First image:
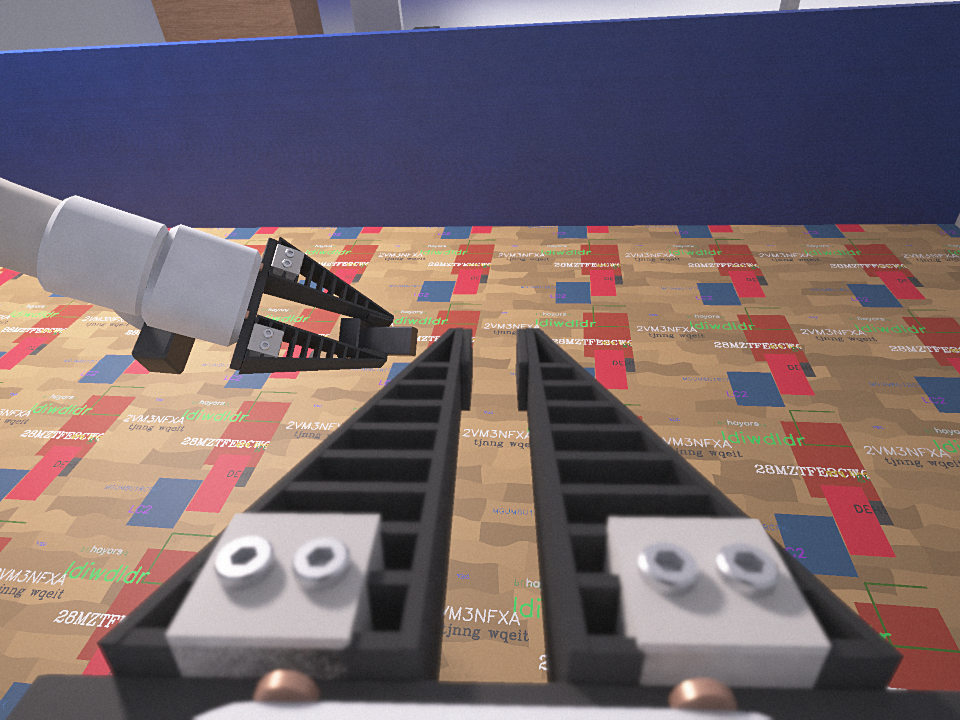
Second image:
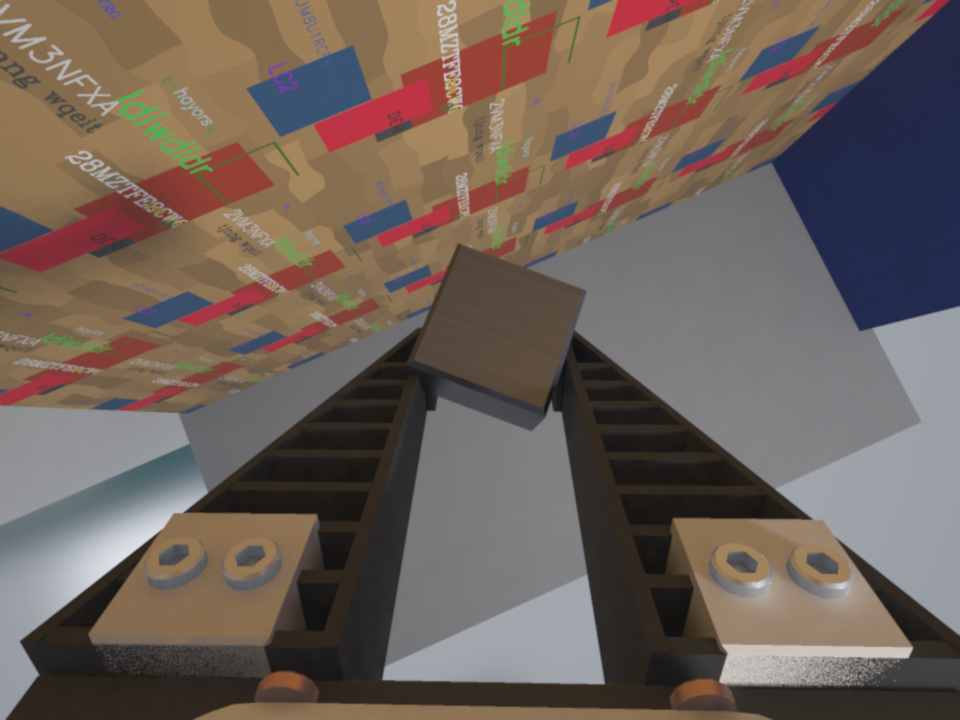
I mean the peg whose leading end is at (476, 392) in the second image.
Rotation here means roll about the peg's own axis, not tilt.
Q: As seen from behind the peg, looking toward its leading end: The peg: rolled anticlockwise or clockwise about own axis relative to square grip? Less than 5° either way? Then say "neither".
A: Clockwise

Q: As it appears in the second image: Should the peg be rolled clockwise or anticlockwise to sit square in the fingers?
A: Anticlockwise

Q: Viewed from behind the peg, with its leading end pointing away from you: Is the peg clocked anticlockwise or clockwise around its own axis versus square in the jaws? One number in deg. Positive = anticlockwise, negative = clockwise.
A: -19

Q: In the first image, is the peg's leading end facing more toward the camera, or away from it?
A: Toward
